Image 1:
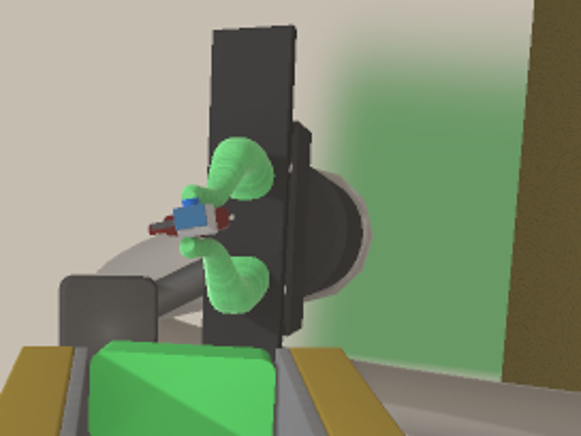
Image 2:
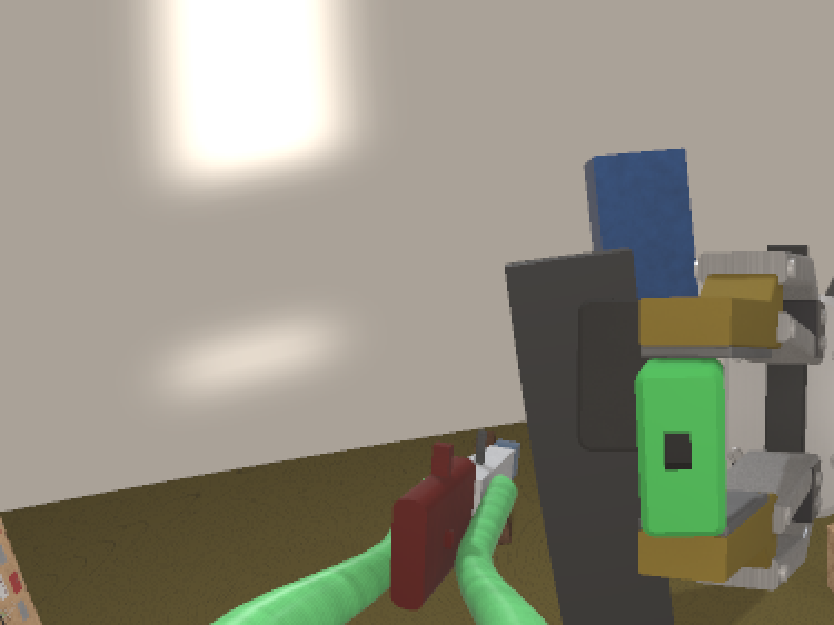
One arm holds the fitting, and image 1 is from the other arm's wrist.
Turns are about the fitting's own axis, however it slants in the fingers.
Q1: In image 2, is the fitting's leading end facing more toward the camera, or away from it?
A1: Away
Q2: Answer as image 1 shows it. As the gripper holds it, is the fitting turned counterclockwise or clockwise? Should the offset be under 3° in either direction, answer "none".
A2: Counterclockwise
